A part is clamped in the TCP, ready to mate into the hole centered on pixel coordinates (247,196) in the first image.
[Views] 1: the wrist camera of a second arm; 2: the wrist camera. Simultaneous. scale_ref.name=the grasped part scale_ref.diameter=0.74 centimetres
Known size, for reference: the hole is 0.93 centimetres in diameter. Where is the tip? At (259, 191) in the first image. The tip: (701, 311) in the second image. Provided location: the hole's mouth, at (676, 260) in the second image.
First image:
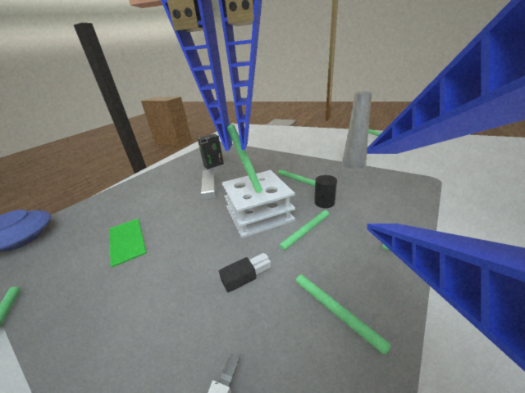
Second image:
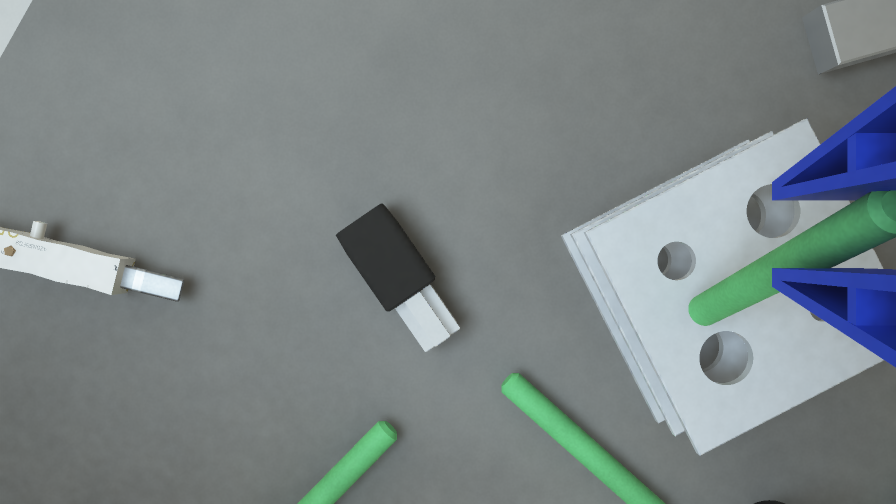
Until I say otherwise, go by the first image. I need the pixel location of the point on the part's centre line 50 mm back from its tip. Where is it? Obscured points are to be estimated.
(239, 146)
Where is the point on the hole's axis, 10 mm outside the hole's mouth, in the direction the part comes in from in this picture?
(246, 188)
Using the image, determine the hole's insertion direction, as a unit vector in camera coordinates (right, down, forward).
[0.09, 0.85, 0.52]
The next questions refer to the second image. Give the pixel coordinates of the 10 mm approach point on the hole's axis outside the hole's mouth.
(691, 261)
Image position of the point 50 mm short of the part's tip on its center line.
(819, 248)
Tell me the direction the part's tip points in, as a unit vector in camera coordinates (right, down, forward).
[-0.05, 0.29, 0.95]
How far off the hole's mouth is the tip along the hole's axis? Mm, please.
2.6 mm
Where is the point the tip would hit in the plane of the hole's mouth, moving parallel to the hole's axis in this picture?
(697, 310)
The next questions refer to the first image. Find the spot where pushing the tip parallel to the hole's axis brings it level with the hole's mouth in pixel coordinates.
(259, 193)
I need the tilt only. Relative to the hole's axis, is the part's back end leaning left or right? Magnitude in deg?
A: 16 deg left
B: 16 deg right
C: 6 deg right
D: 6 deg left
A
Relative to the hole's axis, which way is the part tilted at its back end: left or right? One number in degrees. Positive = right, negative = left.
-16
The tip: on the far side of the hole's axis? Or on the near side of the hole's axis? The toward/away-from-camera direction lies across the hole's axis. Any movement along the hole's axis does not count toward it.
far side
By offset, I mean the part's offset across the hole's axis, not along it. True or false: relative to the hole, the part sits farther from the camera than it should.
True
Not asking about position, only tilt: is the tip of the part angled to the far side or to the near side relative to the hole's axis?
near side
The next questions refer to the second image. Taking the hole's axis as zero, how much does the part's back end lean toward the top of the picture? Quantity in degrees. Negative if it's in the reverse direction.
17
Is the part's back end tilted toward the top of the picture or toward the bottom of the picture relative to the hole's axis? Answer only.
up
